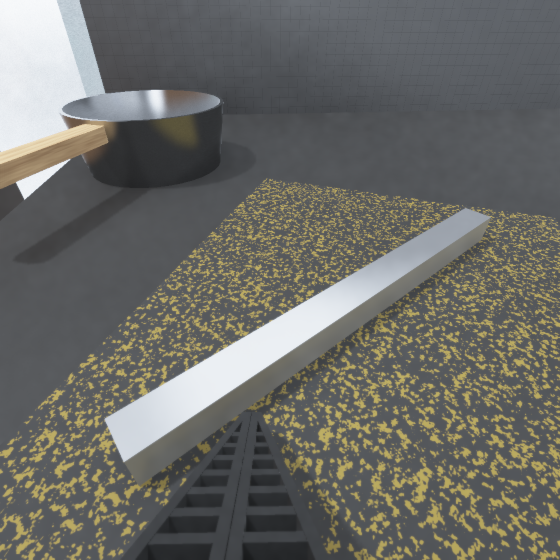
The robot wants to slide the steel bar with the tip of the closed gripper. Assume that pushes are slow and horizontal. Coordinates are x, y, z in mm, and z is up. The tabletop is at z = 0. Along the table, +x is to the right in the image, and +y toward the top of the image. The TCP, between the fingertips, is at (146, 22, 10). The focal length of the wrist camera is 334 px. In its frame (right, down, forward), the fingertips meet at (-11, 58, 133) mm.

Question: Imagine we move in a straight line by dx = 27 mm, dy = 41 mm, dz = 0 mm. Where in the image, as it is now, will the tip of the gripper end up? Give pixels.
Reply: (312, 347)

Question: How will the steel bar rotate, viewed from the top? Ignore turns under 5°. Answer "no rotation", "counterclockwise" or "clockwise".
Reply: no rotation

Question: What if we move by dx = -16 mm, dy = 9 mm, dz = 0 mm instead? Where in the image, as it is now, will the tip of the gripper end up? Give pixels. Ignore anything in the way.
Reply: (214, 405)

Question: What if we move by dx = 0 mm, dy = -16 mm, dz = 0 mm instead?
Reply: (249, 468)
